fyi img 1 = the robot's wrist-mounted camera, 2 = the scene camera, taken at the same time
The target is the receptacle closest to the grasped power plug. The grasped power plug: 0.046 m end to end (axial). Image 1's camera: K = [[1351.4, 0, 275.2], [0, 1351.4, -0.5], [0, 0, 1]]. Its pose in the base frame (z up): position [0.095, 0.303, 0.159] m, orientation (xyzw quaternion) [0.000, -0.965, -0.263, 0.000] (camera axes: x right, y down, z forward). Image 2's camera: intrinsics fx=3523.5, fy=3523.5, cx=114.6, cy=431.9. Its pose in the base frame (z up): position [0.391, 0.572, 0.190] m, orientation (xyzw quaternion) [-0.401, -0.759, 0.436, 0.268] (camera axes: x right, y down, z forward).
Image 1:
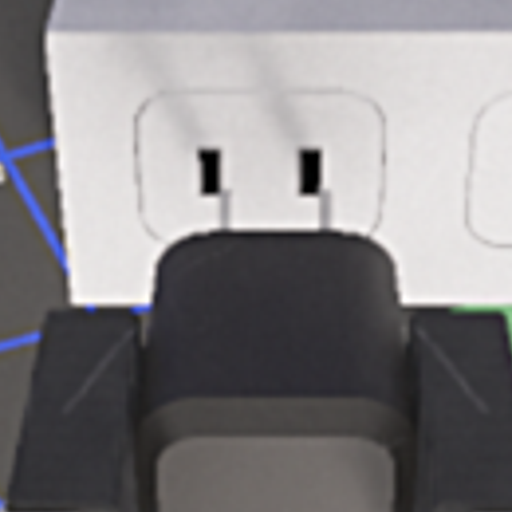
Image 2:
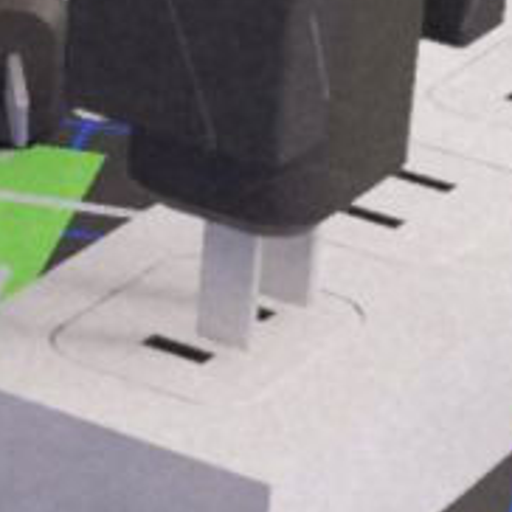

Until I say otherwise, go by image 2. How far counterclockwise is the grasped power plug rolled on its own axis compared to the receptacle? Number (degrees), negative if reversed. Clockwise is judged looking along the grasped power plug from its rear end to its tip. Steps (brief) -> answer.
Across its tip, its midline runs from [229, 313] to [280, 330]
Matched to the receptacle, that would run from [229, 313] to [280, 330]
So it's rolled about 0°
Answer: 0
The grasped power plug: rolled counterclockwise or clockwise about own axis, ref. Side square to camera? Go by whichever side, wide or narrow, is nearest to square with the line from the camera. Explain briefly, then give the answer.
Across its tip, its midline runs from [229, 313] to [280, 330]
Square to the camera, that would run from [225, 319] to [284, 324]
So it's rolled about 28° clockwise
Answer: clockwise
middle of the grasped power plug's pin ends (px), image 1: [275, 205]
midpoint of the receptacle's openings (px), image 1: [260, 171]
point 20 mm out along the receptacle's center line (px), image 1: [258, 279]
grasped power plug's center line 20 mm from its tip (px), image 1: [275, 315]
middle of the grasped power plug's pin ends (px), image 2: [254, 321]
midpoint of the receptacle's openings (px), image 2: [208, 327]
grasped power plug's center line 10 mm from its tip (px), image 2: [262, 236]
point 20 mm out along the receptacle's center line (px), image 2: [222, 155]
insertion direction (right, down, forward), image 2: [-0.06, 0.88, 0.48]
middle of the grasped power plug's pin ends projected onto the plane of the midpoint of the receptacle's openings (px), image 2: [254, 332]
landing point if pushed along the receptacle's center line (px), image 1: [275, 199]
